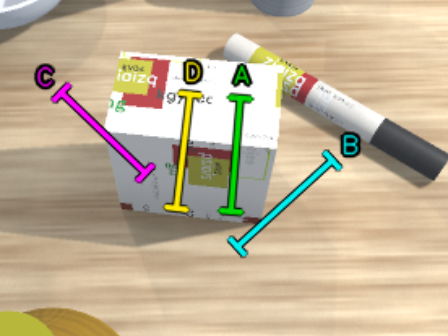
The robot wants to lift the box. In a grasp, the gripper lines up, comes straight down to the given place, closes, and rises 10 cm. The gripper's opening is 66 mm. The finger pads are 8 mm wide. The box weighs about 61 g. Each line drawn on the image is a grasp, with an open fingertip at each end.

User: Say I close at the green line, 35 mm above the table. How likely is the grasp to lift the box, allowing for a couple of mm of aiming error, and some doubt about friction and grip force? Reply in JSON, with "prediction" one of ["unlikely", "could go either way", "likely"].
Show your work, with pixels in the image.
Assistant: Open fingertips: (231, 211) and (240, 98)
Way in: clear.
The fingers overlap it by 39 mm from their tips.
Width at the pads: 43 mm
Once gripped, the pads press on it head-on.
Weight: about 61 g
Center of mass: (195, 144), 20 mm horizontally from the middle of where it's gripped
The pads can hold that.
Answer: {"prediction": "likely"}
